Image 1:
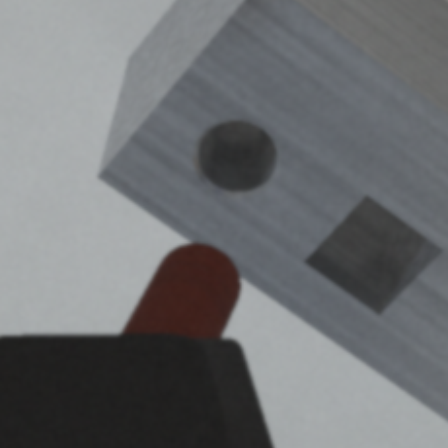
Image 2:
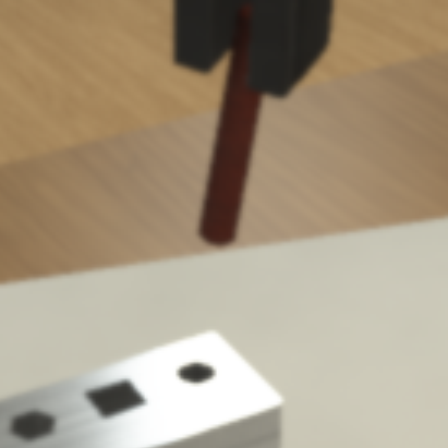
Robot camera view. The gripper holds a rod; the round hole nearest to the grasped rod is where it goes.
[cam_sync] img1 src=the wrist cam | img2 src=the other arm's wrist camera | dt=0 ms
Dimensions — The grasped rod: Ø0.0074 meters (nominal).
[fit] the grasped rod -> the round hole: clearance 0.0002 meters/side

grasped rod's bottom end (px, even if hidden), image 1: (200, 279)
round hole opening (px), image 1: (237, 159)
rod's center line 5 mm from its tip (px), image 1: (188, 302)
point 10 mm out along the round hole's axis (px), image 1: (230, 207)
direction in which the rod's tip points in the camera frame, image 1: [0.23, -0.44, 0.87]
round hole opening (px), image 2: (196, 372)
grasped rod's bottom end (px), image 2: (216, 239)
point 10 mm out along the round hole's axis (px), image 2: (195, 328)
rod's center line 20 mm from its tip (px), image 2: (233, 143)
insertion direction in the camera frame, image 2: [-0.01, 0.94, 0.35]
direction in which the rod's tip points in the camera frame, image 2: [-0.17, 0.94, 0.29]
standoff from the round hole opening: 30 mm
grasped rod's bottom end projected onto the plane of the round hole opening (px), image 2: (216, 373)
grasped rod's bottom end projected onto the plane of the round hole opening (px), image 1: (225, 122)

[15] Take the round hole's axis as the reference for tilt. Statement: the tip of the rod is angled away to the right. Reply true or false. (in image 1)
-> true

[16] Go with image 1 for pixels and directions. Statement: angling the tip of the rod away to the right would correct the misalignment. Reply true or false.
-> false

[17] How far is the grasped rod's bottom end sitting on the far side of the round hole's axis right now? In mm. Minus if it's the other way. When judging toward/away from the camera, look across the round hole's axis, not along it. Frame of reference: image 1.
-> -4

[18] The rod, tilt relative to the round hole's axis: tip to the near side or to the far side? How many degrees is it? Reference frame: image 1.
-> 7 degrees to the far side

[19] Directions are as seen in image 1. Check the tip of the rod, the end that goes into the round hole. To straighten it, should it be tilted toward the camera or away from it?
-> Toward the camera

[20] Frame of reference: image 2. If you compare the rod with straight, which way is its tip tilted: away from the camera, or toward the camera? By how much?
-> Toward the camera, 3 degrees

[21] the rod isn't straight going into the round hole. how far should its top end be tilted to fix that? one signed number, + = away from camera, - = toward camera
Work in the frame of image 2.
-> -3°
